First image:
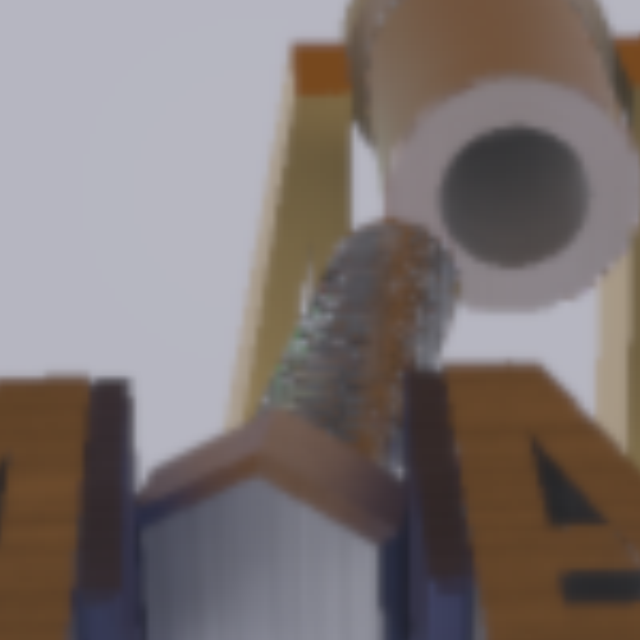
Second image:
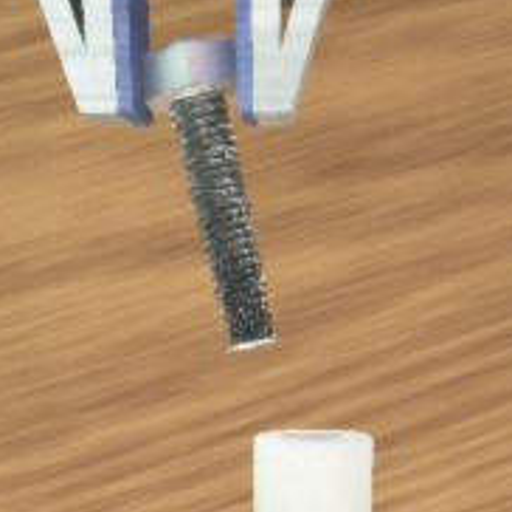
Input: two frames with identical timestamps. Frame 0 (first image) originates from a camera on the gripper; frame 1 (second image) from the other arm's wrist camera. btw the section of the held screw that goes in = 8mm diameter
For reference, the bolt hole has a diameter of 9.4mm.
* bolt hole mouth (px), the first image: (514, 197)
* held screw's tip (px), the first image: (395, 279)
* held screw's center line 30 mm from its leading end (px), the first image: (293, 521)
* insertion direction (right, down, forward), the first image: [-0.01, -0.35, 0.93]
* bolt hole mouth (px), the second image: (313, 435)
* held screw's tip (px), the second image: (253, 346)
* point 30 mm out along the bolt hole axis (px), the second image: (314, 206)
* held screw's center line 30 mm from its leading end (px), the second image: (200, 114)
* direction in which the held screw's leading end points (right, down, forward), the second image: [0.22, 0.96, 0.18]
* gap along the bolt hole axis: 12.0 mm
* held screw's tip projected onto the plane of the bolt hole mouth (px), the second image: (254, 435)
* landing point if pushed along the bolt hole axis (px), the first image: (384, 204)

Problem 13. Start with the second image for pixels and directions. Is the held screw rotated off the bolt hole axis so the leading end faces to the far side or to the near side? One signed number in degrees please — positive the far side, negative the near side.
0

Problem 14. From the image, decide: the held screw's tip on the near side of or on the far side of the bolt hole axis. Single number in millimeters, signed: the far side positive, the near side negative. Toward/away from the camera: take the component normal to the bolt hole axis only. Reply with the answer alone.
0.0

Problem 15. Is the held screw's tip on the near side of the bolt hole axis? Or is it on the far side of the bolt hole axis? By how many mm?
0.0 mm
